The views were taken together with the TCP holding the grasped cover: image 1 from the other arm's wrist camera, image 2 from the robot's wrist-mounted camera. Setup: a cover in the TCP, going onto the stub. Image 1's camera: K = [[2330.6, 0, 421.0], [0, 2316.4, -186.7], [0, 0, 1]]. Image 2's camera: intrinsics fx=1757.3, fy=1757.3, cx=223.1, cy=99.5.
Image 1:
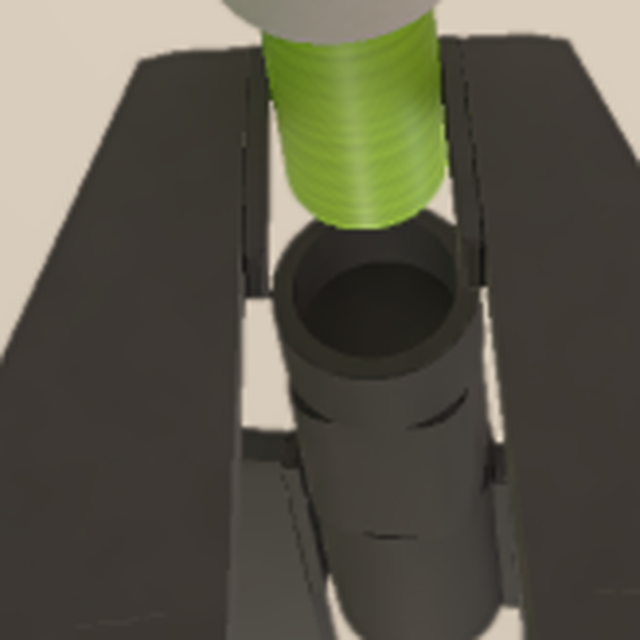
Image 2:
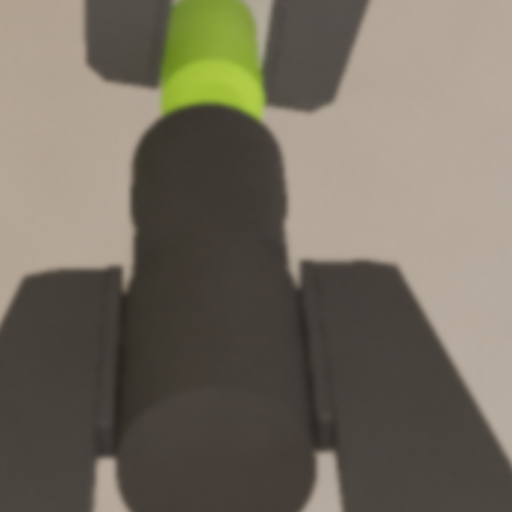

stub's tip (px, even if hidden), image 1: (368, 175)
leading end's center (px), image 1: (374, 284)
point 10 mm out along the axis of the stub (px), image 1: (378, 247)
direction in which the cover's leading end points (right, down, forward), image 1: [-0.07, -0.68, -0.73]
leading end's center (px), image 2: (207, 169)
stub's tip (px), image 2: (212, 114)
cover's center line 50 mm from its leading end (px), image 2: (215, 436)
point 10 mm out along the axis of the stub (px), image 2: (213, 150)
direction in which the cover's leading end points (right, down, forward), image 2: [-0.02, -0.43, 0.90]
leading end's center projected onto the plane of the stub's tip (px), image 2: (206, 112)
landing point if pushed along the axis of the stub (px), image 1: (359, 178)

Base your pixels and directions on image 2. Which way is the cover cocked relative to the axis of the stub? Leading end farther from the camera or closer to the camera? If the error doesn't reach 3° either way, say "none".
none

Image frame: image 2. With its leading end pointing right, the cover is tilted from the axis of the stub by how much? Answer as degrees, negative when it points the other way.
0
